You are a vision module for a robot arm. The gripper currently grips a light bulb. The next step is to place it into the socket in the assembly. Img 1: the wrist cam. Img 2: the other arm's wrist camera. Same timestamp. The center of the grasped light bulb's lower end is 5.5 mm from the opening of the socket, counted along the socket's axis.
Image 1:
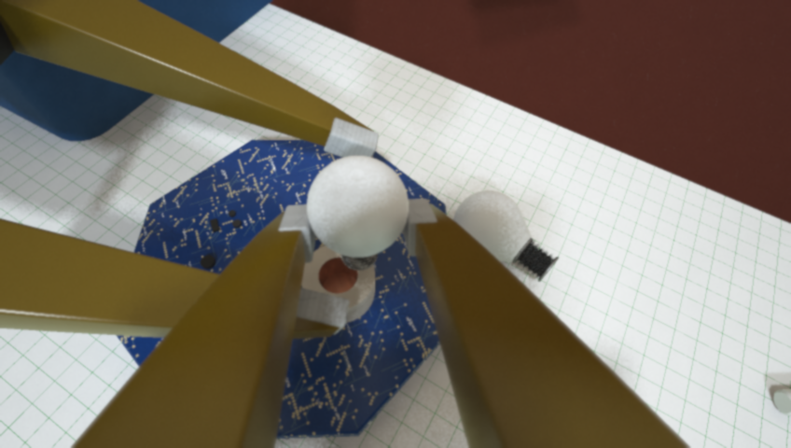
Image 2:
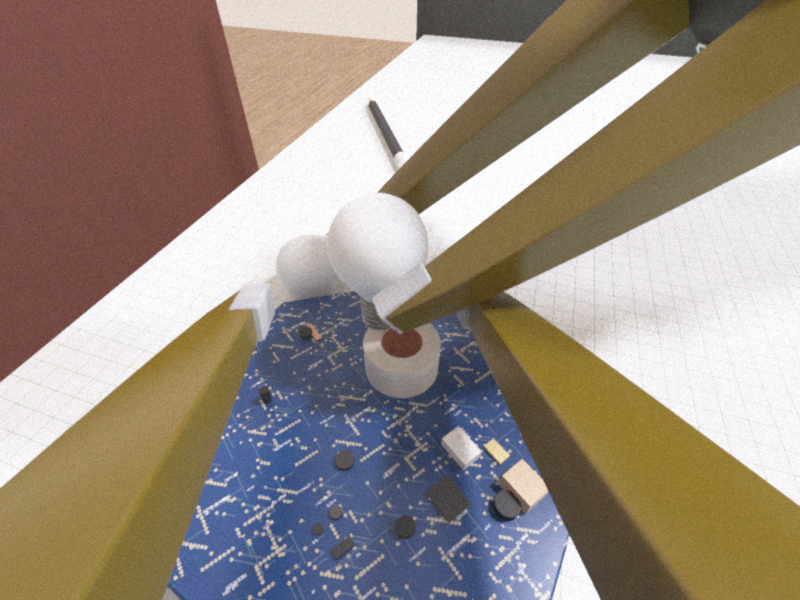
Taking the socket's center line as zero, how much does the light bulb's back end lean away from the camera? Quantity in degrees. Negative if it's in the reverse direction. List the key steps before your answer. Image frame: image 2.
Lower end at (381, 317)
30 mm back along its center line: (378, 250)
If it were straight, that would be at (378, 251)
The difference has a component of 1.0 px farther from the camera
At about 2.01 px/mm, that's 1.0 / 2.01 = 0.5 mm
Its back end leans asin(0.5 / 30) = 1° that way, so its lower end points closer to the camera
Final answer: 1

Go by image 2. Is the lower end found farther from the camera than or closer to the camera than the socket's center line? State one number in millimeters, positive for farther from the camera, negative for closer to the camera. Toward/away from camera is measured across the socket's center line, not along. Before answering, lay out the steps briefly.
Image 2: lower end at (381, 317), socket at (401, 341)
Image 1: lower end at (359, 254), socket at (338, 274)
Let g be the gap along the axis, d the offset away from image 2's camera, and s the offset to the right in image 2
s ≈ -7.3 mm
In image 2 it looks 8.4 mm out along the axis: 0.64 g + 0.77 d + 0.03 s = 8.4
In image 1 it looks 9.0 mm across the axis (right is positive): 0.92 d - 0.4 s = 9.0
Solving: g = 5.5 mm, d = 6.6 mm
Final answer: 6.6

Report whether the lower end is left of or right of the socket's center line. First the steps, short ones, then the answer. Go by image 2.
Lower end at (381, 317), socket at (401, 341)
Gap along the axis ≈ 5.5 mm
Pushed straight in, it lands at (381, 328)
Its miss has a component of 20.1 px left
Scale that way ≈ 2.76 px/mm
Offset = 20.1 / 2.76 = 7.3 mm
Final answer: Left
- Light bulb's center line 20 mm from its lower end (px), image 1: (358, 226)
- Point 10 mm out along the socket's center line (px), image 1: (336, 263)
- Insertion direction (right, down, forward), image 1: [-0.05, 0.52, 0.85]
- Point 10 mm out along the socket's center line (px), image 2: (402, 322)
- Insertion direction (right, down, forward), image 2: [0.00, 0.71, 0.70]
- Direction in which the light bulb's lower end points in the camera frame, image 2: [0.00, 0.72, 0.69]
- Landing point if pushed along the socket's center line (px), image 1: (359, 261)

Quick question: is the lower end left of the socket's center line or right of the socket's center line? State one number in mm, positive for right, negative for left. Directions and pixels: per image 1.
8.7

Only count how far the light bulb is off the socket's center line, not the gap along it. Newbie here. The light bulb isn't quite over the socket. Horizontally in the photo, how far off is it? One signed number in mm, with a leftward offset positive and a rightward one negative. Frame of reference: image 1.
-8.7 mm
